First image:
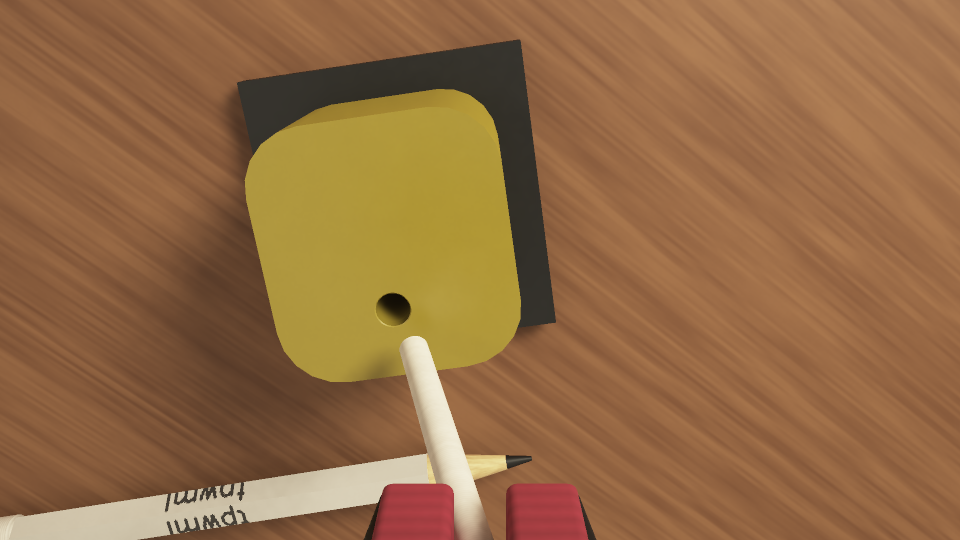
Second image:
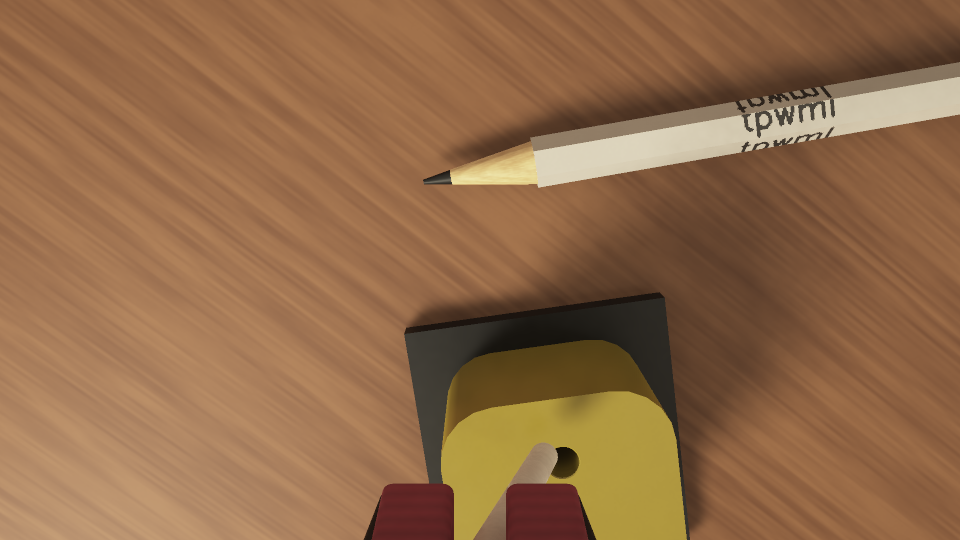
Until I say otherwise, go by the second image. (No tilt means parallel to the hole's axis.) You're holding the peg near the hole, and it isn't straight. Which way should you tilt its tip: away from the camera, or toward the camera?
toward

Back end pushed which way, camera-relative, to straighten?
Away from the camera.

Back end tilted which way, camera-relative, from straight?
Toward the camera.

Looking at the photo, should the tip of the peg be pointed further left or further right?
It should be pointed further left.

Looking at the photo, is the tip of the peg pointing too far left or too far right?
It's pointing too far right.

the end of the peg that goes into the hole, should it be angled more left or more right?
left

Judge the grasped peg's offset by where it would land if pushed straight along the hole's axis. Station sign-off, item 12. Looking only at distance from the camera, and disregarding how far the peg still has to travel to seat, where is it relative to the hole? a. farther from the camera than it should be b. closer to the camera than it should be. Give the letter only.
b

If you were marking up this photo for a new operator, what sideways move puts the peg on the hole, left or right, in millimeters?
Right, 3.2 mm
